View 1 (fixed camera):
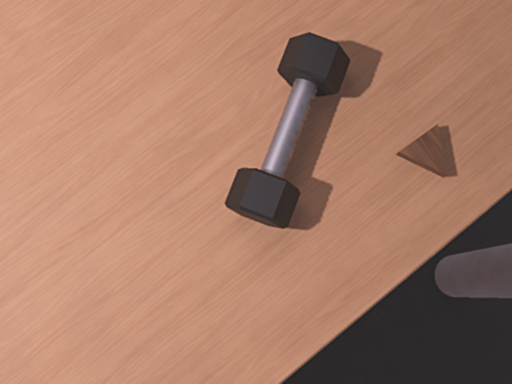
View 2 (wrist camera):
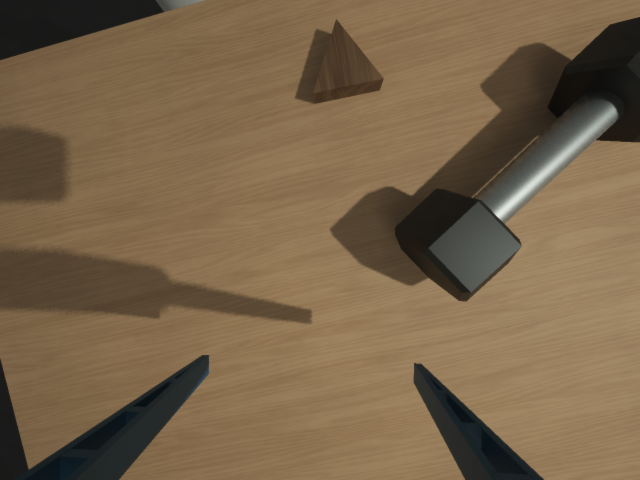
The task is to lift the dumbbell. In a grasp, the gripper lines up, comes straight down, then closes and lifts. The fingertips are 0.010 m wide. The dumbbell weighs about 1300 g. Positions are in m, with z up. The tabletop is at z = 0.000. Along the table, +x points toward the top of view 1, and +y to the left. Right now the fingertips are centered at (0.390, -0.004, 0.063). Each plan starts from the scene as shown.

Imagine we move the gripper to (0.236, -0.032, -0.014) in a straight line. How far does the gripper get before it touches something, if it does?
About 0.052 m

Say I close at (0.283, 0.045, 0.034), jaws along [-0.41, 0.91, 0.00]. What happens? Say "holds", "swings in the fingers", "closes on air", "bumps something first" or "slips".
slips

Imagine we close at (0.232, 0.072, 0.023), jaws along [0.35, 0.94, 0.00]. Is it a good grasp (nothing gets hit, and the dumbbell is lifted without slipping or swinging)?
Yes

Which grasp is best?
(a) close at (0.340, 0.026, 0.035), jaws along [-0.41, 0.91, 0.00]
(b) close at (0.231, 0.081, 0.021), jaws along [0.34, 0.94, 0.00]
(b)

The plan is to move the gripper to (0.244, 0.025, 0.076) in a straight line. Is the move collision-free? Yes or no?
Yes
